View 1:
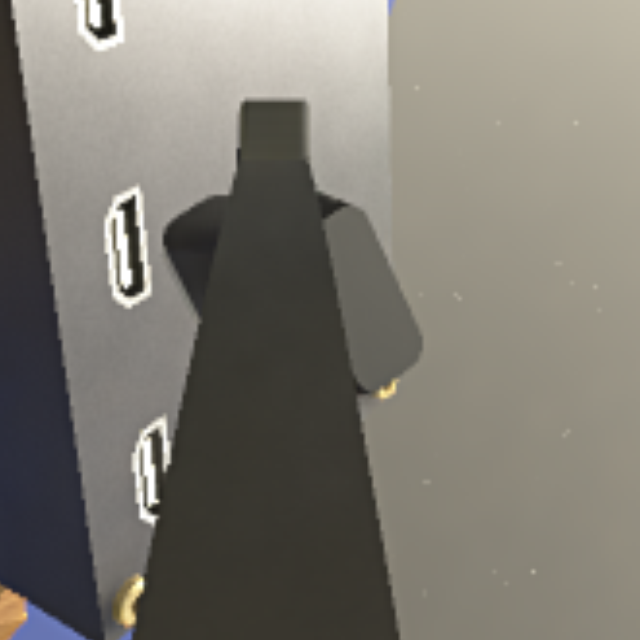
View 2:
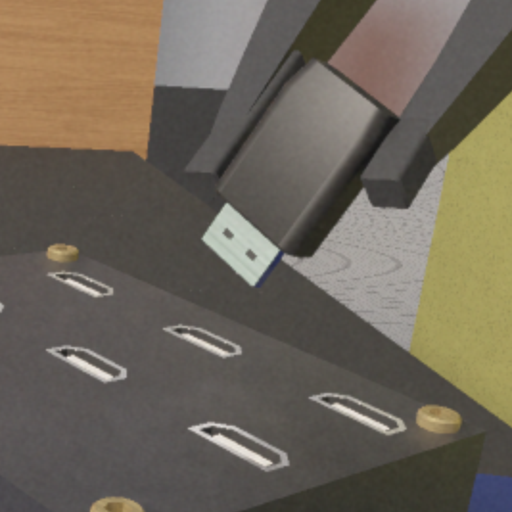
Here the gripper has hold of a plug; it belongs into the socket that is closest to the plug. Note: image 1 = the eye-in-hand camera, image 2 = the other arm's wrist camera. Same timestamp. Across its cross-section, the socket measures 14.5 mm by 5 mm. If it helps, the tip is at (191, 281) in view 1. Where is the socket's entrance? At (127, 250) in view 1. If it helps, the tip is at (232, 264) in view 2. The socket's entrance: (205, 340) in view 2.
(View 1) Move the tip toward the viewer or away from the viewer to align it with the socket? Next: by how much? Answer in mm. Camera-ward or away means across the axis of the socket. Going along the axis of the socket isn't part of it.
3.1 mm away
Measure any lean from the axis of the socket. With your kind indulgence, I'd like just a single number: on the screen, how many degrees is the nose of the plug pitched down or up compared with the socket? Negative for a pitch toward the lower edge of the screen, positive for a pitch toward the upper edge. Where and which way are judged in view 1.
-6°
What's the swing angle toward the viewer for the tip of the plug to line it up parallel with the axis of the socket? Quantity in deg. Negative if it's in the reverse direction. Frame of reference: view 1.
+26
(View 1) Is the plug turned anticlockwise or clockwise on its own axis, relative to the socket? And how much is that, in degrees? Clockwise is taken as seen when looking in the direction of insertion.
9 degrees anticlockwise
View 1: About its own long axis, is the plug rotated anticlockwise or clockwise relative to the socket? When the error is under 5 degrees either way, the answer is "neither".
Anticlockwise
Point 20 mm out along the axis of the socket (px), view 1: (241, 290)
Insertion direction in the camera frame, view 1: [-0.79, -0.19, 0.58]
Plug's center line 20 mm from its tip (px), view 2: (297, 173)
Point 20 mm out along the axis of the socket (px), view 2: (220, 235)
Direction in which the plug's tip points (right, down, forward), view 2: [-0.52, 0.75, 0.40]
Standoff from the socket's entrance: 14.6 mm
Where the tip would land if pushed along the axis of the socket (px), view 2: (222, 339)
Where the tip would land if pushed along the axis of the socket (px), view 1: (109, 252)
